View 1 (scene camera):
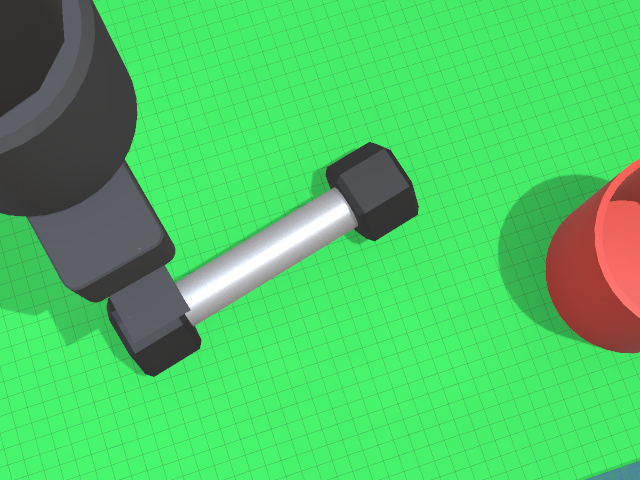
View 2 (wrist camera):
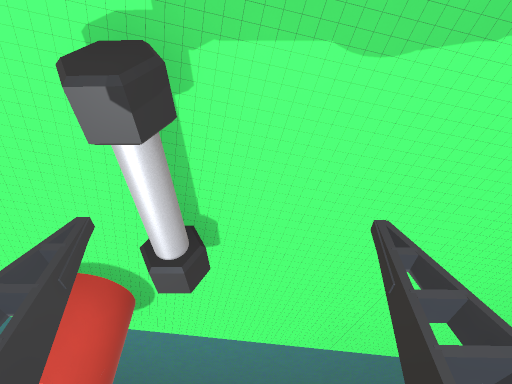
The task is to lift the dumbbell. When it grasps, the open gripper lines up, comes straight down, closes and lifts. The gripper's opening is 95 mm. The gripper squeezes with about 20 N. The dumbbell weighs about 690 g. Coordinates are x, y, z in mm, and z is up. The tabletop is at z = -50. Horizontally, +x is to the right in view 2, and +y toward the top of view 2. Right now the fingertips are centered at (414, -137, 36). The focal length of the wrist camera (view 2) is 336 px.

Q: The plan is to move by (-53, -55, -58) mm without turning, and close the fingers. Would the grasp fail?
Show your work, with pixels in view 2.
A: Open fingertips: (70, 205) and (233, 206)
Their height above the table: 28 mm
Way in: clear.
The fingers overlap it by 4 mm from their tips.
They meet a corner or a slope.
That's too steep for friction to hold.
Answer: Yes
